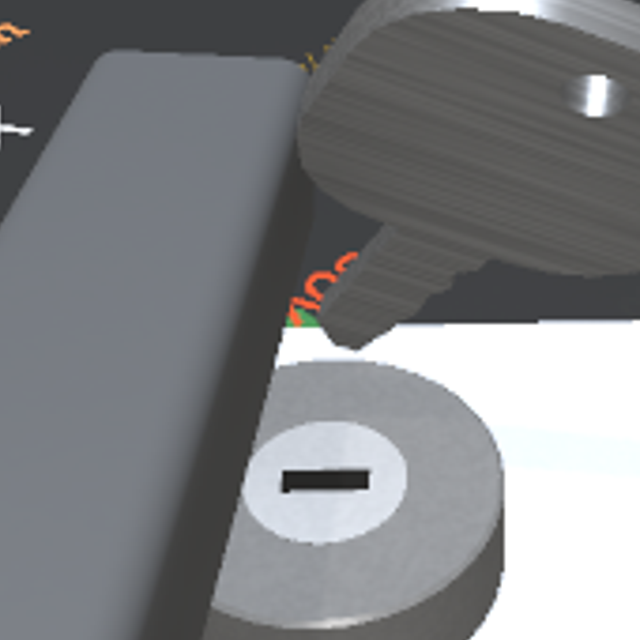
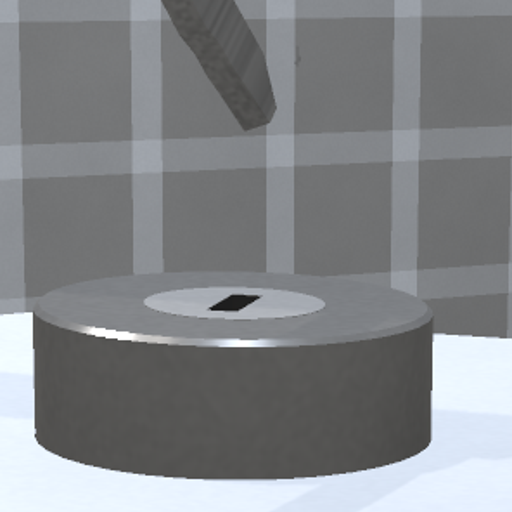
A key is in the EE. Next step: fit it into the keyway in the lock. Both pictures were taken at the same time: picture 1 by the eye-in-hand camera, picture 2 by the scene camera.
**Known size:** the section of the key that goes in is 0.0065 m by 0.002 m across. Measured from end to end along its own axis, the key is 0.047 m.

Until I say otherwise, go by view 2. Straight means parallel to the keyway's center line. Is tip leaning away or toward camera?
away
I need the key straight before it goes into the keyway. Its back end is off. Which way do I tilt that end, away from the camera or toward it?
Away from the camera.
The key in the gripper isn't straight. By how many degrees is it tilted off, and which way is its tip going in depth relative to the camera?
17.8°, tip away from the camera
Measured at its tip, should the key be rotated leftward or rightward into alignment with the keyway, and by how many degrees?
Leftward, 27.9°
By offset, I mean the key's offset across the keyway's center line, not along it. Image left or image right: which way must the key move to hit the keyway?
Image left
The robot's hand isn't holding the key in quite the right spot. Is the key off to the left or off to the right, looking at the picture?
It's off to the right.
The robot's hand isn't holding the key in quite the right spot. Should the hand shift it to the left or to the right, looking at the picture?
It should shift it to the left.
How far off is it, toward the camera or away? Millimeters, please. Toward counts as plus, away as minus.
+2.7 mm
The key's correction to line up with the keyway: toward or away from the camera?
Away
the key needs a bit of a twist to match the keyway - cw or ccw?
ccw
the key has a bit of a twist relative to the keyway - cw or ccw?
cw
